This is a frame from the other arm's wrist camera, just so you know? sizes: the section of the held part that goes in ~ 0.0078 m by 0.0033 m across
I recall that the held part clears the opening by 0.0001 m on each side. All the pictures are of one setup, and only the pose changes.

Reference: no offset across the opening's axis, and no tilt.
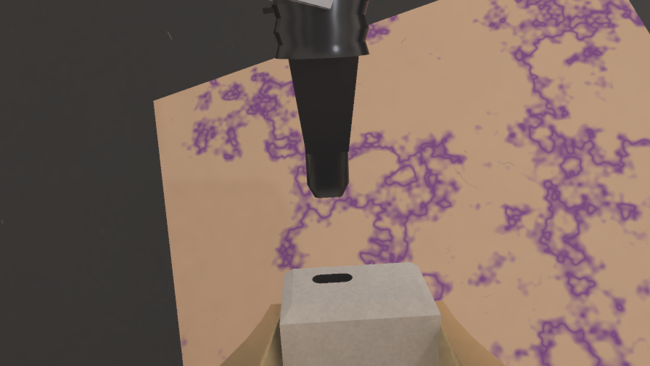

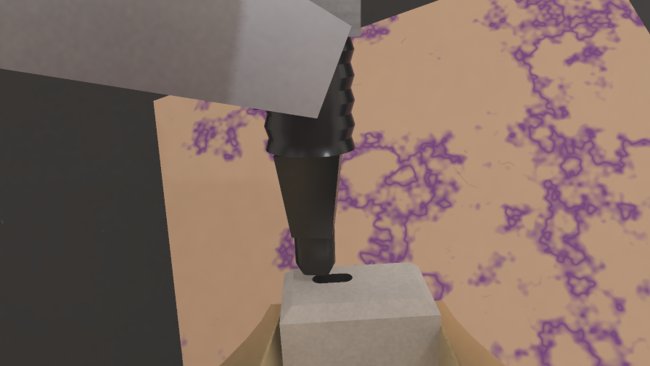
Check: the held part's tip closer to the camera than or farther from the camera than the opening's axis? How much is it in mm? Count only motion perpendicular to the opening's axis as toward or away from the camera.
0 mm

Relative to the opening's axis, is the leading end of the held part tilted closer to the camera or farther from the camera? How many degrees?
1 degree farther

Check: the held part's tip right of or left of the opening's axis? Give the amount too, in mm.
3 mm left

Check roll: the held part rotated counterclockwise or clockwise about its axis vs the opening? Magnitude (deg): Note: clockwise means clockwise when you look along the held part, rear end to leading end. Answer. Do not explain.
8 degrees clockwise
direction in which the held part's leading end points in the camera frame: [0.03, 0.94, 0.33]
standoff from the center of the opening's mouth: 2 mm

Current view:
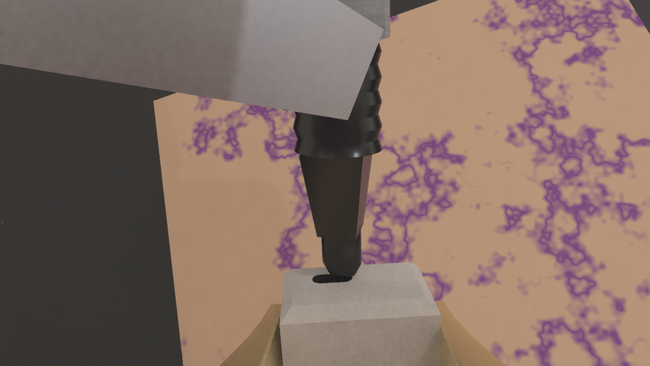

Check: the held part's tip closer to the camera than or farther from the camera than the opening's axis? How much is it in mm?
0 mm

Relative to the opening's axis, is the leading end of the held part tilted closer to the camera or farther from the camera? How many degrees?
0 degrees

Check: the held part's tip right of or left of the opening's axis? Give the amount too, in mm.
2 mm right

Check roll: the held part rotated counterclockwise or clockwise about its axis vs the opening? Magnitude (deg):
17 degrees clockwise
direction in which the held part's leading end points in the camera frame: [0.04, 0.95, 0.32]
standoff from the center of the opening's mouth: 1 mm

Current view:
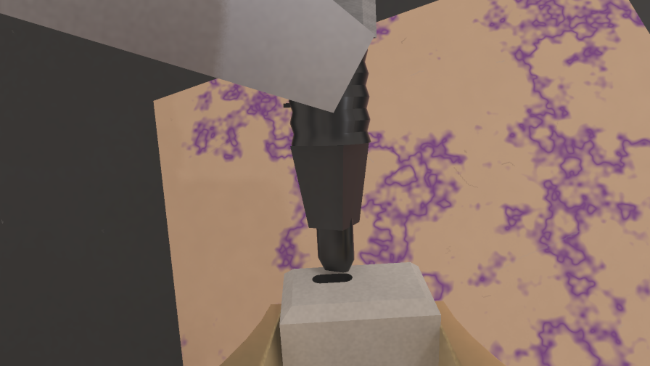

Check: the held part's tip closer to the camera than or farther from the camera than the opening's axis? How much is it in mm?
1 mm farther

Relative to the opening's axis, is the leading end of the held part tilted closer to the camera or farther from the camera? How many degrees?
10 degrees closer

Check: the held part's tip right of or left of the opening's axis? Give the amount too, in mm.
1 mm right

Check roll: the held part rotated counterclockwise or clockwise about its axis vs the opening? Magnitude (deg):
31 degrees clockwise
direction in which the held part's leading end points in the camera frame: [0.05, 0.99, 0.15]
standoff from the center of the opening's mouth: 1 mm

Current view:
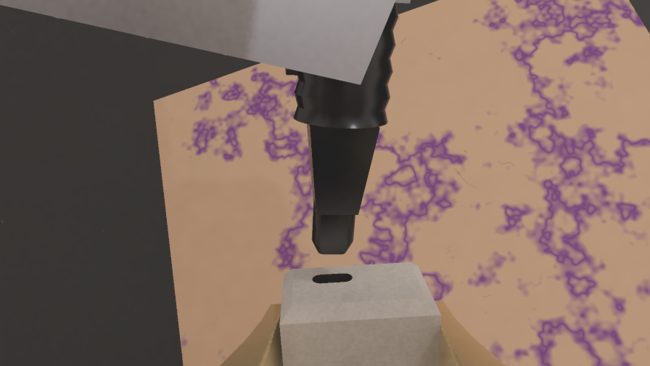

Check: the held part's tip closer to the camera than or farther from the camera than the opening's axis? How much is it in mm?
3 mm closer

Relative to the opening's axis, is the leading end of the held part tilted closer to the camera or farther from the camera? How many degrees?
2 degrees farther

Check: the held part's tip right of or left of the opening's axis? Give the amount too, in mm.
0 mm

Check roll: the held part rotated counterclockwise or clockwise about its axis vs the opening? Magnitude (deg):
3 degrees counterclockwise
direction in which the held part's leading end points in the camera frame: [-0.05, 0.94, 0.34]
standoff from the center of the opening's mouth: 7 mm
